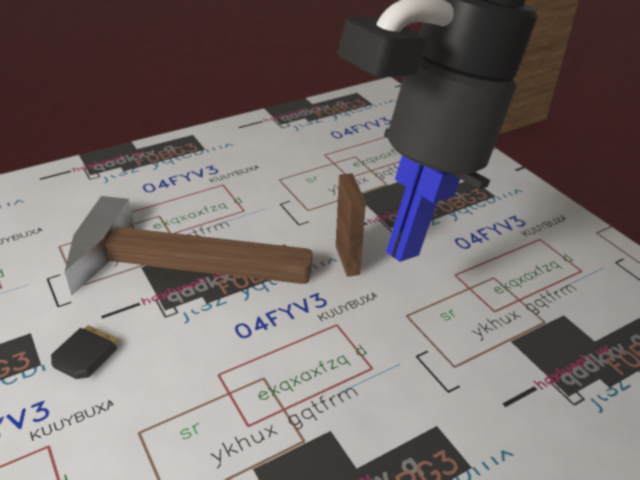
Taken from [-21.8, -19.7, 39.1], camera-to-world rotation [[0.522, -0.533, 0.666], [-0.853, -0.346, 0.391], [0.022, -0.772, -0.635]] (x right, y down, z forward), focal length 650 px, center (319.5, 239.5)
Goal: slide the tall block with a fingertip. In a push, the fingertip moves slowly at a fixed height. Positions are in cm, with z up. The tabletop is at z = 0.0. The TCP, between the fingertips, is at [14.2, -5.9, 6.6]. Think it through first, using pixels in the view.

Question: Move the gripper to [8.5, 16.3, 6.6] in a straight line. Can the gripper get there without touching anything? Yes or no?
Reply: Path of the gripper's tip: [402, 254] to [135, 198]
Height above the table: 6.6 cm to 6.6 cm
Nothing is in the way.
Answer: Yes
